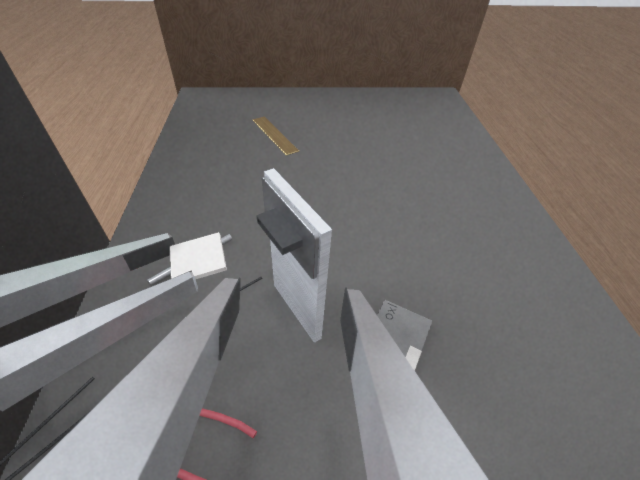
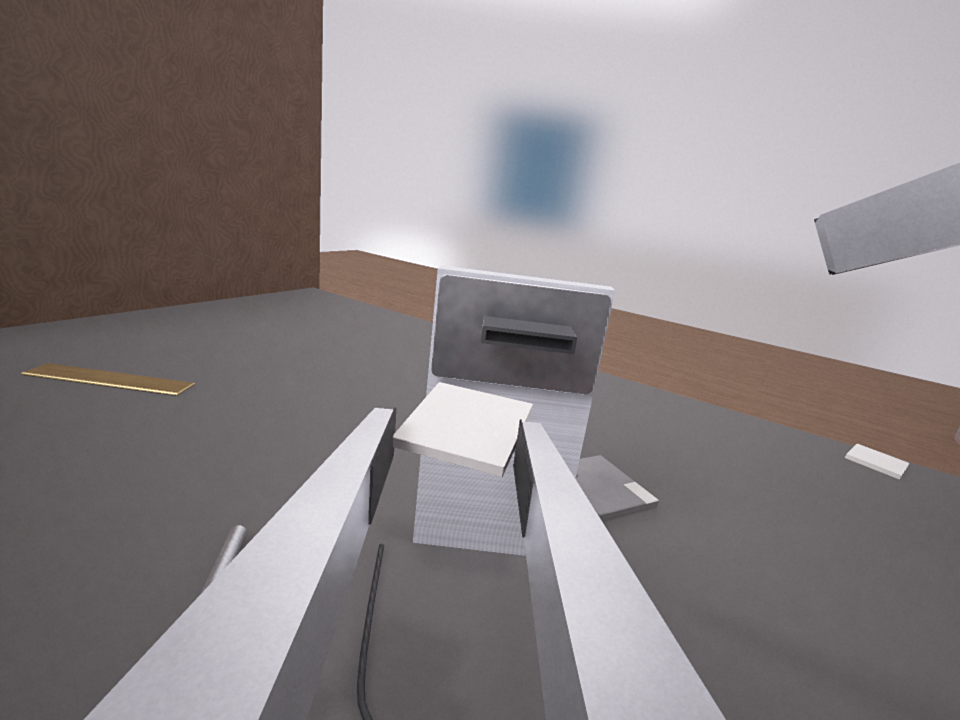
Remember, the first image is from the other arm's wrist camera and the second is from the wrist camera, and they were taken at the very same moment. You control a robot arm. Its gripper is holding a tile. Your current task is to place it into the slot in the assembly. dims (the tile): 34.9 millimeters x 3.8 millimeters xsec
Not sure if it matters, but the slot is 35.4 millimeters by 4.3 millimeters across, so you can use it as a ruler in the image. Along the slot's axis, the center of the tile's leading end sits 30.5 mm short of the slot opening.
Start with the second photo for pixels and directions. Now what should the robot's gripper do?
Tilt the tile's tail end 17° to the right and 4° nearer to the camera, pivoting on its leading end. Move the tile 19 mm to the right and 10 mm nearer to the camera. Then slide it straight in.

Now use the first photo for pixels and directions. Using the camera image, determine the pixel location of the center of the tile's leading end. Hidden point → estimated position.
(222, 250)

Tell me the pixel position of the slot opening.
(269, 234)

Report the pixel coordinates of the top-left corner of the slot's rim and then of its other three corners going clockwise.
(257, 217), (281, 248), (281, 252), (257, 222)

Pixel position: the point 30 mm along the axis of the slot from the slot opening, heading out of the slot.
(229, 251)

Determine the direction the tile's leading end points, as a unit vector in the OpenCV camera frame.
[0.95, -0.28, 0.11]

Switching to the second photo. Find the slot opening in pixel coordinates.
(528, 340)

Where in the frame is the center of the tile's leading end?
(484, 397)

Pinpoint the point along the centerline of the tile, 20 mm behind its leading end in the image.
(465, 425)

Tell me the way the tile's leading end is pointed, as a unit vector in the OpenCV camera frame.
[0.31, -0.40, 0.86]

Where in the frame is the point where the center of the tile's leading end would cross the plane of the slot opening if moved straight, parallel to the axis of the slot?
(485, 367)

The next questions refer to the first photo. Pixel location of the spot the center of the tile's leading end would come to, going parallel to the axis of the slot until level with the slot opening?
(260, 234)
